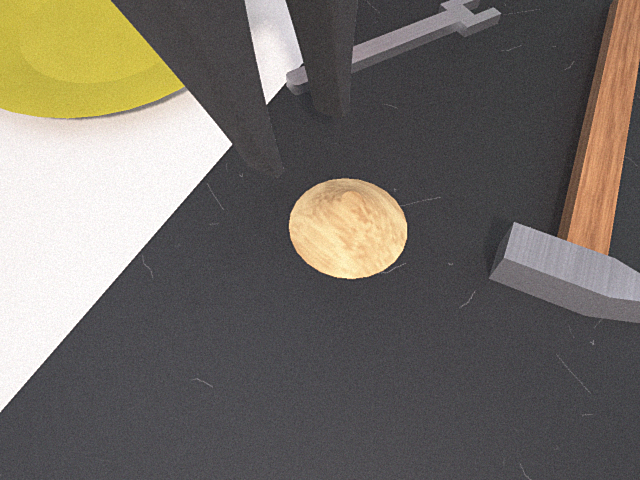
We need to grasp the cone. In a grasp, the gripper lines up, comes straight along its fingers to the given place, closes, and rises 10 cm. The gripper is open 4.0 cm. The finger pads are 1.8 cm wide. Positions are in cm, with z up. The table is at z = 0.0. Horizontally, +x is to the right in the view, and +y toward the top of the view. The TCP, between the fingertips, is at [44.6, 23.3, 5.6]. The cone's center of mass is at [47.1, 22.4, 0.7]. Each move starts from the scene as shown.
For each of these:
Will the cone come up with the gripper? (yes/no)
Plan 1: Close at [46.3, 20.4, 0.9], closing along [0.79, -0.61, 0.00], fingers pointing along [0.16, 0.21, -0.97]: no
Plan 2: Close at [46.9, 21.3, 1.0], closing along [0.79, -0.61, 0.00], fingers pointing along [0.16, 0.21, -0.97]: no
